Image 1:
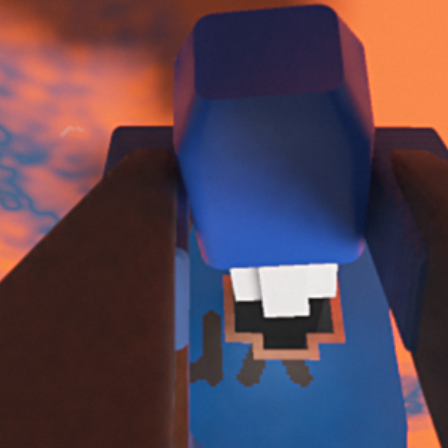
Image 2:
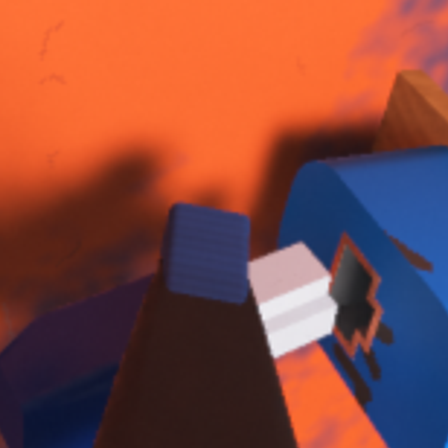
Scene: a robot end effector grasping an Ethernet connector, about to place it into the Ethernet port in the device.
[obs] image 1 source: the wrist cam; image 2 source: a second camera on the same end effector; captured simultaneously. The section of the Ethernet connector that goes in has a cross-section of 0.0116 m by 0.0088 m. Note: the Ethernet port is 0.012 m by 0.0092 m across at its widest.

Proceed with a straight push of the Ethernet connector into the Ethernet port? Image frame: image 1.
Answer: Not yet. Swing the Ethernet connector's back end 6° right and 8° to the far side, pivoting on its tip. Shift the Ethernet connector 0.5 mm right and 2.1 mm to the near side. Then guide it straight in.
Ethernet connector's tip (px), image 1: x=284, y=273
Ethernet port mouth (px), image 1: x=282, y=308
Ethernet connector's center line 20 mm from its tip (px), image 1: x=277, y=191
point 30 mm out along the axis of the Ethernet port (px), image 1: x=310, y=156
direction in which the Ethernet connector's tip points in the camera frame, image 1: [0.16, 0.51, 0.85]
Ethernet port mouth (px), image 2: x=348, y=294
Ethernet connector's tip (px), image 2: x=311, y=289
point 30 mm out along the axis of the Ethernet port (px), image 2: x=143, y=335
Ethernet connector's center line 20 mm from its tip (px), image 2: x=181, y=343
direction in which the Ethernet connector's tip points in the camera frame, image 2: [0.85, -0.19, 0.50]
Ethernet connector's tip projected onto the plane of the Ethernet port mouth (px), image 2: x=339, y=283
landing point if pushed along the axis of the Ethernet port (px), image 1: x=280, y=292
